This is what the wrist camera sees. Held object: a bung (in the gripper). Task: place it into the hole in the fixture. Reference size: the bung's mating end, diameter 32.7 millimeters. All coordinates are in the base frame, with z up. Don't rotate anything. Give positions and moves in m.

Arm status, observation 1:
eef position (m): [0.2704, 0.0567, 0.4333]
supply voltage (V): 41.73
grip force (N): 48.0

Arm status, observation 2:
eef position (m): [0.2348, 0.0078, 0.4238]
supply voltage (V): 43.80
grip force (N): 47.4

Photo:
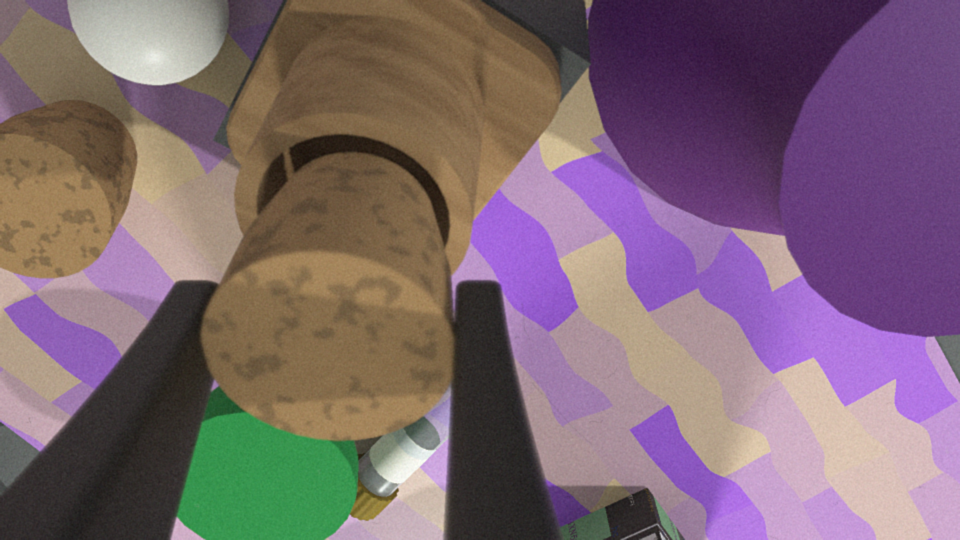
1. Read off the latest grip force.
47.4 N
